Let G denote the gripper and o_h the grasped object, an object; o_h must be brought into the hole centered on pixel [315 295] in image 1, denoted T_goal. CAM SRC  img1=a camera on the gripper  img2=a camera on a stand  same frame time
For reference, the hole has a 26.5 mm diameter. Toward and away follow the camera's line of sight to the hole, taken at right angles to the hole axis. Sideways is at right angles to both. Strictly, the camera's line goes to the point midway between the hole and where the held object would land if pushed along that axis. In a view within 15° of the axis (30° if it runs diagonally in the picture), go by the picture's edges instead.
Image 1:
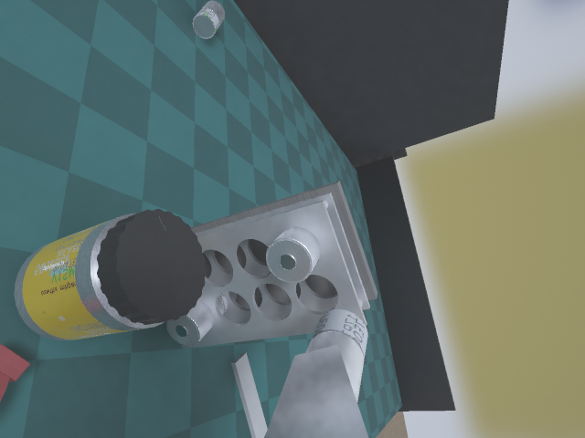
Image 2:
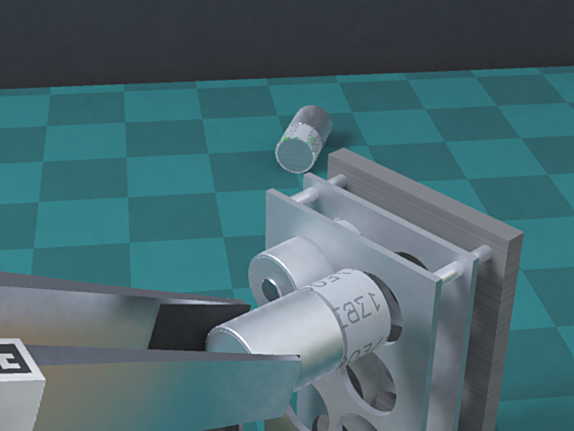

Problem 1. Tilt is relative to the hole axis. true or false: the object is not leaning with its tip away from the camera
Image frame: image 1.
false
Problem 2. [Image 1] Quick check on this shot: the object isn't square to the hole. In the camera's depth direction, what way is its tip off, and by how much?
Away from the camera, 2.5°
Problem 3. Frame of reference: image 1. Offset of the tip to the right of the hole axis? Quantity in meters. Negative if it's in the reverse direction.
+0.0203
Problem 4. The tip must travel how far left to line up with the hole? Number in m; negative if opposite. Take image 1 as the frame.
+0.0203
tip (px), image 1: (342, 331)
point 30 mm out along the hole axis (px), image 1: (300, 325)
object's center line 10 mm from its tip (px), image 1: (338, 343)
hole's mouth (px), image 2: (372, 308)
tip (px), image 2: (360, 308)
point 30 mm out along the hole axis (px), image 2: (307, 345)
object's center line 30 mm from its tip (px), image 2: (286, 344)
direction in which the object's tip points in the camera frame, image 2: [0.75, -0.30, 0.59]
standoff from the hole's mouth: 0.0201 m
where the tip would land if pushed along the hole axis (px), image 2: (404, 283)
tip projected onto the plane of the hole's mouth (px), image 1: (348, 309)
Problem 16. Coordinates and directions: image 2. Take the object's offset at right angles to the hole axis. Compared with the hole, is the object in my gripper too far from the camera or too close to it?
It's too close to the camera.
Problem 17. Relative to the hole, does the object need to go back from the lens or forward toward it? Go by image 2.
Back from the lens, 20.3 mm.
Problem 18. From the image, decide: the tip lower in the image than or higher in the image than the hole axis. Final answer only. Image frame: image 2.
higher
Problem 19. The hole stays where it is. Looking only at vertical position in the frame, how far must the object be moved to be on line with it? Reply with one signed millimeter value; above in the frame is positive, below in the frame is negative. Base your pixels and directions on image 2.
-1.9 mm
